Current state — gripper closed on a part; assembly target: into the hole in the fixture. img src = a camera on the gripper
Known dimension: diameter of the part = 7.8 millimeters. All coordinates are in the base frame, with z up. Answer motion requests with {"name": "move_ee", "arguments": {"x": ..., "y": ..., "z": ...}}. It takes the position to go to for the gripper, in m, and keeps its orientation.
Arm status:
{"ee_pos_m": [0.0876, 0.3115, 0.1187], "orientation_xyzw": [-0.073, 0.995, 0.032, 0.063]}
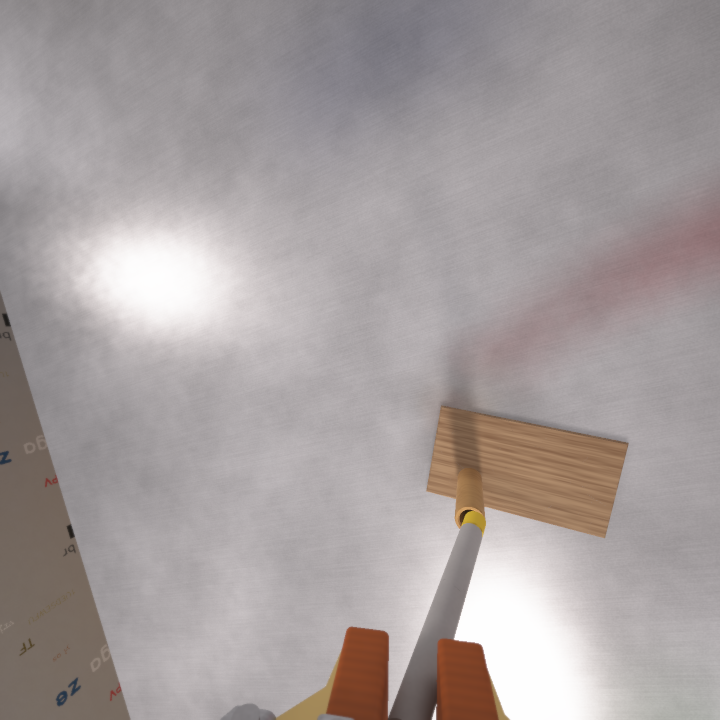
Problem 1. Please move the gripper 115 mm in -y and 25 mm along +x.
{"name": "move_ee", "arguments": {"x": 0.1126, "y": 0.1965, "z": 0.1187}}

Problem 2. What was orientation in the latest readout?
[-0.073, 0.995, 0.032, 0.063]

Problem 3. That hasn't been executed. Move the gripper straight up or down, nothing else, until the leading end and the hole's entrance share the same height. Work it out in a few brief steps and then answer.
Now at [0.0876, 0.3115, 0.1187]
Move by [0.0000, 0.0000, -0.0103]
x: 0.0876 + 0.0000 = 0.0876
y: 0.3115 + 0.0000 = 0.3115
z: 0.1187 - 0.0103 = 0.1084
So: {"name": "move_ee", "arguments": {"x": 0.0876, "y": 0.3115, "z": 0.1084}}
